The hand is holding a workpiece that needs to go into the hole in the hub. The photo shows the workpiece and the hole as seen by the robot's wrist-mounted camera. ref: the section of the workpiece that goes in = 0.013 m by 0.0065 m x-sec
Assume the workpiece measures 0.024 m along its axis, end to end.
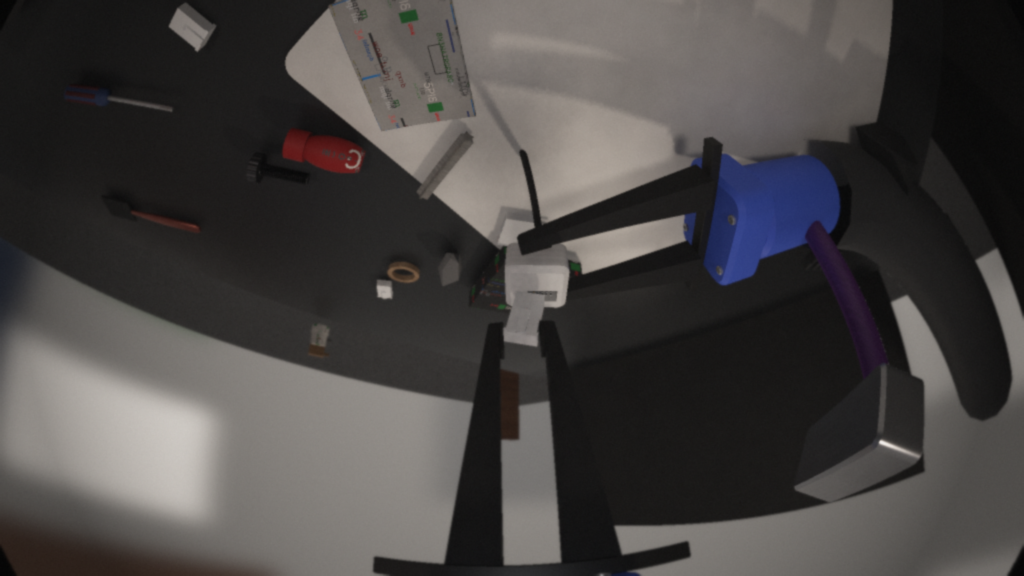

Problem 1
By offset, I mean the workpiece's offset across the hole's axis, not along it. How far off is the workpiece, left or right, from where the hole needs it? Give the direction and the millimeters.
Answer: 5.3 mm left

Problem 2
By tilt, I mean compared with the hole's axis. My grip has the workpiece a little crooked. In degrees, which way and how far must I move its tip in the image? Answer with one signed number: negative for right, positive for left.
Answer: 10°

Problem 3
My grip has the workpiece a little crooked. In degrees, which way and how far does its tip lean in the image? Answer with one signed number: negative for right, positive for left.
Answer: -10°

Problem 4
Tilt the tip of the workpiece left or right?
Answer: Left
